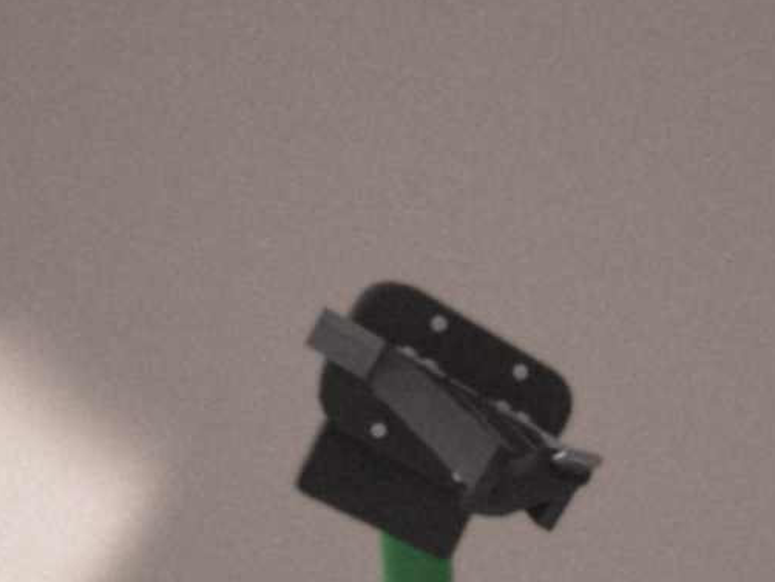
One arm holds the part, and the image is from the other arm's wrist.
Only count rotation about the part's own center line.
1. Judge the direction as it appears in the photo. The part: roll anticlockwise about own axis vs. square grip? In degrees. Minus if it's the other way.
16

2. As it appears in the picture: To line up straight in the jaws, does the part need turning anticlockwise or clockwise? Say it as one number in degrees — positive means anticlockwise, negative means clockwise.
-16

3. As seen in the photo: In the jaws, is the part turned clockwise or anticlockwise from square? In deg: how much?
16° anticlockwise
